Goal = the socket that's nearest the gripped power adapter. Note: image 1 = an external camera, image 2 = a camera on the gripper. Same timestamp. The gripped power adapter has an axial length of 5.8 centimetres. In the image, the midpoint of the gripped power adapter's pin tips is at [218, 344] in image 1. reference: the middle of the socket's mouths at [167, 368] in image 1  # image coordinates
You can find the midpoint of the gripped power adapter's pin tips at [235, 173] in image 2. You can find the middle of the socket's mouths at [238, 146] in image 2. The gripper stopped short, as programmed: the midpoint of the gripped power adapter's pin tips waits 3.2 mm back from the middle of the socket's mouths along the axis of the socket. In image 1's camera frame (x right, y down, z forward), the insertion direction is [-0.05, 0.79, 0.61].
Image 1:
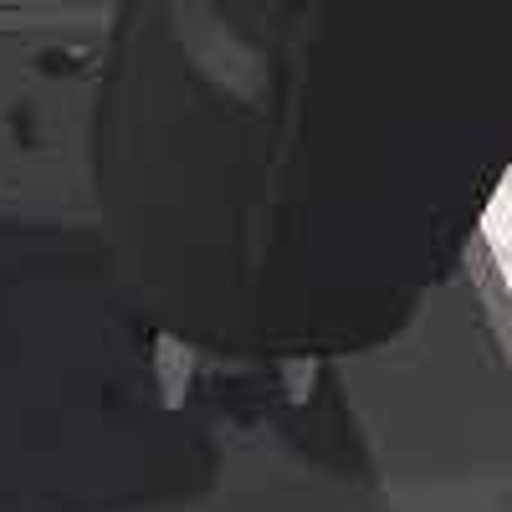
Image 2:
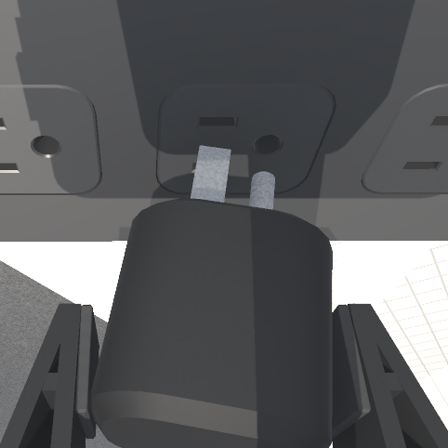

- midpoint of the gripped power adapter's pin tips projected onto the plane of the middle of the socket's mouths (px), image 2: [234, 162]
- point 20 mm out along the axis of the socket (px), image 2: [248, 225]
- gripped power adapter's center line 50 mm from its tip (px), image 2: [206, 403]
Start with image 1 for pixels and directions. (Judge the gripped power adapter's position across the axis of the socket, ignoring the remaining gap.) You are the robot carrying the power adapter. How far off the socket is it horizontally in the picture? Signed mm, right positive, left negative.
+4.6 mm
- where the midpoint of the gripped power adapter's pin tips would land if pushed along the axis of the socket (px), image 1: [214, 368]
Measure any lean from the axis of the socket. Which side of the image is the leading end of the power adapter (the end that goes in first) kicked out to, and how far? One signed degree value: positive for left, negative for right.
3°
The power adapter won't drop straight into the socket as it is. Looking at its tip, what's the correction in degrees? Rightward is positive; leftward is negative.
+3°
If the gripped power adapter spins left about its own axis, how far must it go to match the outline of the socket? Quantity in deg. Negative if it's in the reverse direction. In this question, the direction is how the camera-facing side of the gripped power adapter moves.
0
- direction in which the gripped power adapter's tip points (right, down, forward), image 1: [-0.07, 0.66, 0.75]
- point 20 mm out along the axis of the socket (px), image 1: [193, 213]
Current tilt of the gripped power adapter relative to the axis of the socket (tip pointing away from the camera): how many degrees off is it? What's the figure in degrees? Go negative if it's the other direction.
10
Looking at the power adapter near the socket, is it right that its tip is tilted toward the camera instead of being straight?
No
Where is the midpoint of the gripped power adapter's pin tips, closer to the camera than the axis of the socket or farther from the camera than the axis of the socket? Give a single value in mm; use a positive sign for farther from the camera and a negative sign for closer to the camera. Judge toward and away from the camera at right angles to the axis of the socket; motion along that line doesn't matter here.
1.4
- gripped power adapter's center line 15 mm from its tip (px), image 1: [244, 247]
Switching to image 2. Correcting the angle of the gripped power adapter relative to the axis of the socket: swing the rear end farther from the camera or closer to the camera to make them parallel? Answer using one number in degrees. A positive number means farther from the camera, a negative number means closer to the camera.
3
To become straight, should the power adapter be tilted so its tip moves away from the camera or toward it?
It should be tilted so its tip moves toward the camera.
